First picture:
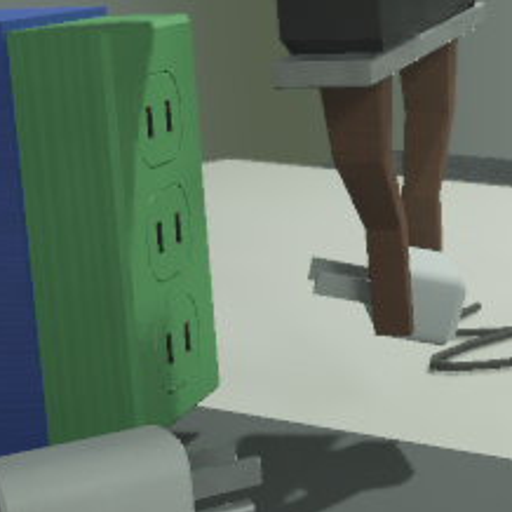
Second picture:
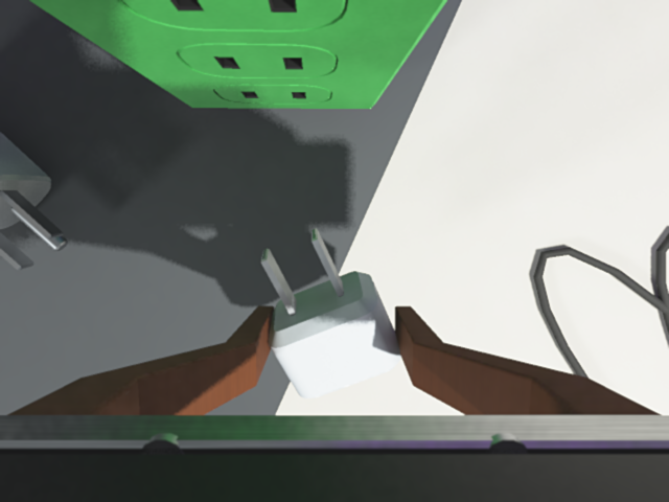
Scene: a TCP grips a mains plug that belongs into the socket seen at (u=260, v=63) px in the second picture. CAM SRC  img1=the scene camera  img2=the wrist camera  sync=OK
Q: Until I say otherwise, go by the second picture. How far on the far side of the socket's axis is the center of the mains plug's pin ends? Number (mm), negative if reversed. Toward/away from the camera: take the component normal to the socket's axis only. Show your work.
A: The second picture: tip at (288, 243), socket at (260, 63)
The first picture: tip at (312, 274), socket at (169, 232)
Let g be the gap along the axis, d the offset away from the second picture's camera, and s the offset to the right in the second picture
s ≈ 5.3 mm
In the second picture it looks 38.7 mm out along the axis: 0.97 g + 0.25 d - 0.01 s = 38.7
In the first picture it looks 11.4 mm across the axis (down is positive): 0.99 d - 0.1 s = 11.4
Solving: g = 36.8 mm, d = 12.1 mm
=> 12.1
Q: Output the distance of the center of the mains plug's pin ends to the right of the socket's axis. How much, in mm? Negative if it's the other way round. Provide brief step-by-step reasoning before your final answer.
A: Tip at (288, 243), socket at (260, 63)
Gap along the axis ≈ 36.9 mm
Pushed straight in, it lands at (286, 78)
Its miss has a component of 25.7 px right
Scale that way ≈ 4.84 px/mm
Offset = 25.7 / 4.84 = 5.3 mm
=> 5.3
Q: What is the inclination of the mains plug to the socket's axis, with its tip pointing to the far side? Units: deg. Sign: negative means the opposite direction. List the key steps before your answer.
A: If it were straight, the mains plug would be seen about 97° from end-on
It's seen about 111° from end-on
Its back end leans 111 - 97 = 14° to the far side, so its tip points to the near side
=> -14
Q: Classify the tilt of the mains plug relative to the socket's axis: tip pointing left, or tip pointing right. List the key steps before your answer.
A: Tip at (288, 243)
30 mm back along its center line: (337, 340)
If it were straight, that would be at (290, 366)
The difference has a component of 49.7 px right
At about 3.97 px/mm, that's 49.7 / 3.97 = 12.5 mm
Its back end leans asin(12.5 / 30) = 25° that way, so its tip points left
=> left
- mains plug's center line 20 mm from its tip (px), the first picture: (385, 288)
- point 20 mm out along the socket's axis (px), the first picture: (242, 232)
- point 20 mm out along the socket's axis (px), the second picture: (262, 167)
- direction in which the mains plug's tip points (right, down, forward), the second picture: [-0.38, -0.83, -0.41]
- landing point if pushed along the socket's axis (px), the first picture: (179, 275)
